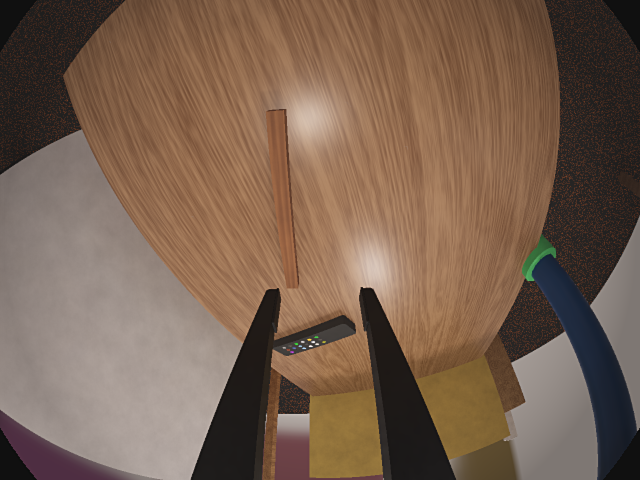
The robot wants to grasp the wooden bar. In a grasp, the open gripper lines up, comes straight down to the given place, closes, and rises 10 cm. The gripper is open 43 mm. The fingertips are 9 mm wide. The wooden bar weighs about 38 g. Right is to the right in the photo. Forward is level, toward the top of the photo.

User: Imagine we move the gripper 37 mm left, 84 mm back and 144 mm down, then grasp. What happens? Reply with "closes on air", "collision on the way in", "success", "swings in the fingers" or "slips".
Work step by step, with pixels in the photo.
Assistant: Open fingertips: [272, 248] and [306, 247]
Their height above the table: 5 mm
Way in: clear.
The fingers overlap it by 12 mm from their tips.
Width at the pads: 15 mm
Once gripped, the pads press on it head-on.
Weight: about 38 g
Center of mass: [284, 214], 50 mm horizontally from the middle of where it's gripped
The pads can hold that.
Answer: success

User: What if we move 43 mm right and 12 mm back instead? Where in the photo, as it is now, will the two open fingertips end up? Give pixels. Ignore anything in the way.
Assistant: [357, 306] and [424, 301]

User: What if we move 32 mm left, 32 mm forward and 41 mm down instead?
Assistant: [233, 205] and [301, 203]

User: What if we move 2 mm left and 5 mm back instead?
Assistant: [277, 299] and [354, 298]

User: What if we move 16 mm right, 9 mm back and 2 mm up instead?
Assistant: [310, 306] and [385, 303]
